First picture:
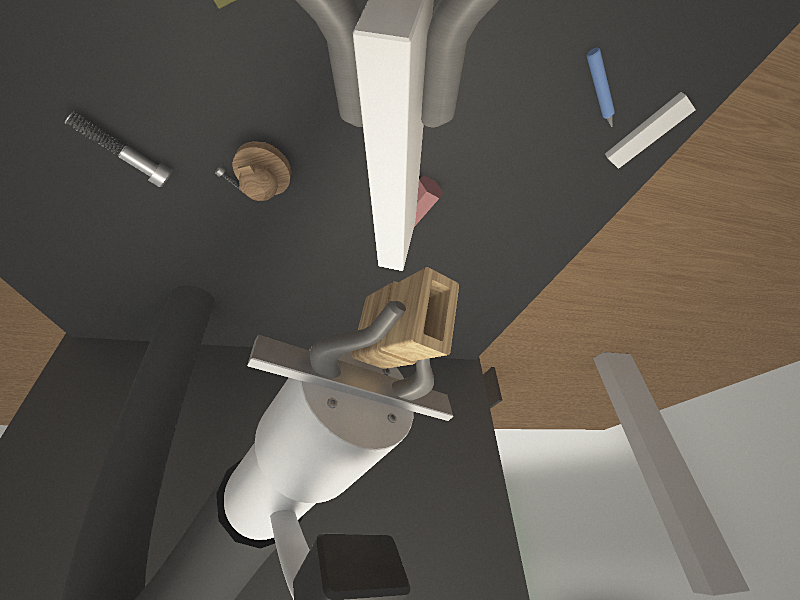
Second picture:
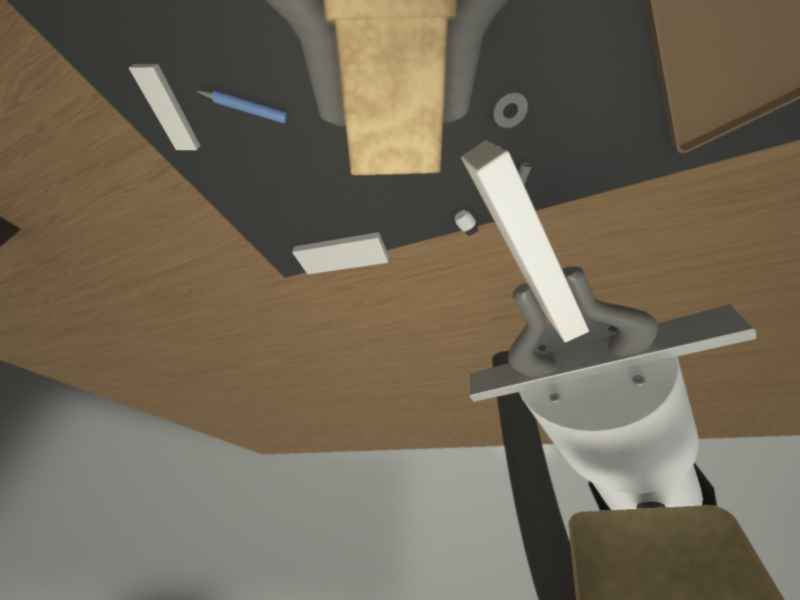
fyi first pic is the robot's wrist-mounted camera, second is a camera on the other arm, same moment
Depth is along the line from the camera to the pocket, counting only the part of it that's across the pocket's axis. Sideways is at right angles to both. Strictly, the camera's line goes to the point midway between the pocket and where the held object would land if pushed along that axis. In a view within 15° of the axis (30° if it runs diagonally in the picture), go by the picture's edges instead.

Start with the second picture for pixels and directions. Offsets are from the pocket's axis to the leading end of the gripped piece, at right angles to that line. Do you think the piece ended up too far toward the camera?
No
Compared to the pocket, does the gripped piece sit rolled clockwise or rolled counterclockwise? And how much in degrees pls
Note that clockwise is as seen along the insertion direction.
clockwise, 2°
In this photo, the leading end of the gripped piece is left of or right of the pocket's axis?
right
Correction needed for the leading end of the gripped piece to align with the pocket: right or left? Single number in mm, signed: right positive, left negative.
-24.7
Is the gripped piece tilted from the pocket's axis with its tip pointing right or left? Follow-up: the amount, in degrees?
left, 33°
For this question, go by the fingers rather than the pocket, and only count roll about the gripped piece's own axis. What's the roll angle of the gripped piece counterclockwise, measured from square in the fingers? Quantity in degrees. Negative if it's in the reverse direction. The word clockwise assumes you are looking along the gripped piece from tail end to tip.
-13
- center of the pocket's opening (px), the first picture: (437, 310)
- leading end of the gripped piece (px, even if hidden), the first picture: (397, 242)
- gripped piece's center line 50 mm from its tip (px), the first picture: (397, 138)
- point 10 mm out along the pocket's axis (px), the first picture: (453, 304)
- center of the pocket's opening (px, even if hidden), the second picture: (395, 156)
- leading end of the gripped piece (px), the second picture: (481, 154)
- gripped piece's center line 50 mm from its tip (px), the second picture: (538, 268)
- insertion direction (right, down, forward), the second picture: [-0.02, -0.82, -0.57]
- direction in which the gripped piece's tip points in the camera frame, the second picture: [-0.56, -0.68, -0.47]
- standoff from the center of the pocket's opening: 3.6 mm
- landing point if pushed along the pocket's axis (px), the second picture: (483, 141)
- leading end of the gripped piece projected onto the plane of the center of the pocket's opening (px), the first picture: (392, 246)
